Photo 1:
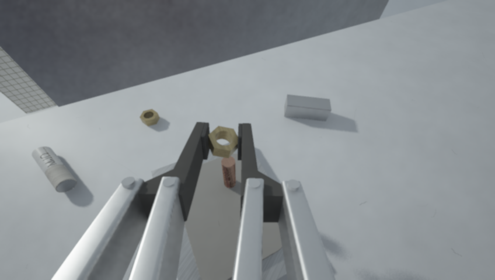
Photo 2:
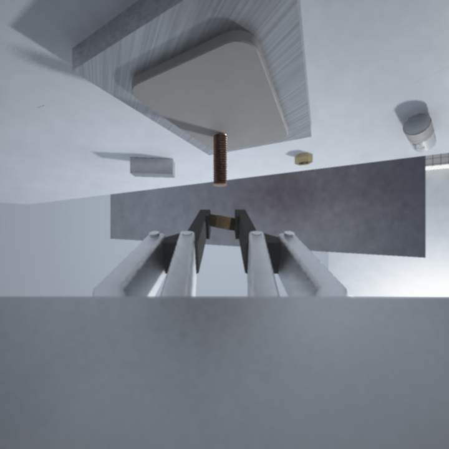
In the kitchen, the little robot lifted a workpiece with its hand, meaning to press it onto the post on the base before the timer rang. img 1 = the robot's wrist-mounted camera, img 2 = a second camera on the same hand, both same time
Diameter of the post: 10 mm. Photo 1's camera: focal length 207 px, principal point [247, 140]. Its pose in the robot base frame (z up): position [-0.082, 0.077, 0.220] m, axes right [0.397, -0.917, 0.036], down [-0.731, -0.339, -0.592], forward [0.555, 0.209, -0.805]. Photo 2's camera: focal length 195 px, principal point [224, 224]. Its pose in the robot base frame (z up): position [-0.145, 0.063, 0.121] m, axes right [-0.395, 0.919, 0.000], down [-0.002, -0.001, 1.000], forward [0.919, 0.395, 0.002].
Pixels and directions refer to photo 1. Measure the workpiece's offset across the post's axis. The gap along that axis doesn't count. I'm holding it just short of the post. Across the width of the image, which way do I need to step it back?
To the right.
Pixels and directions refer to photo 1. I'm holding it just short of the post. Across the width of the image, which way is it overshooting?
To the left.
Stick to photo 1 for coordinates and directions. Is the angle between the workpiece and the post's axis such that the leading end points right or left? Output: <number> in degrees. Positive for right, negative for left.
-11
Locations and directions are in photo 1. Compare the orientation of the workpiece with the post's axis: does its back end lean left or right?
Right
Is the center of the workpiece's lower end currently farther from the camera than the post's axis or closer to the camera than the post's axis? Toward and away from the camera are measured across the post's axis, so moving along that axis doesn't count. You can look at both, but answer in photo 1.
Closer
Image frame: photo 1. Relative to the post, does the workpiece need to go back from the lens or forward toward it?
Back from the lens, 1.7 mm.
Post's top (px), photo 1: [228, 161]
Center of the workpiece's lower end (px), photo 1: [222, 146]
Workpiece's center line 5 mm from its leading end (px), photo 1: [223, 141]
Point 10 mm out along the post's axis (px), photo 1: [227, 153]
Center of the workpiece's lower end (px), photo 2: [223, 216]
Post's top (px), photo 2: [220, 185]
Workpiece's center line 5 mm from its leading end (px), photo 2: [222, 223]
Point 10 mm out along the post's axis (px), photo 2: [220, 199]
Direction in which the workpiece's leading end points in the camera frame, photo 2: [0.19, -0.98, 0.00]
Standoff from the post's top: 21.8 mm
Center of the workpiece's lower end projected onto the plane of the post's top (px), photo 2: [223, 184]
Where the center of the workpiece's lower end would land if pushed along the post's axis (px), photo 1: [224, 163]
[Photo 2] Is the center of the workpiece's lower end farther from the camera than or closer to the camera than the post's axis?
Closer
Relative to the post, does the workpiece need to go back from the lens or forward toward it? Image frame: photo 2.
Back from the lens, 2.1 mm.
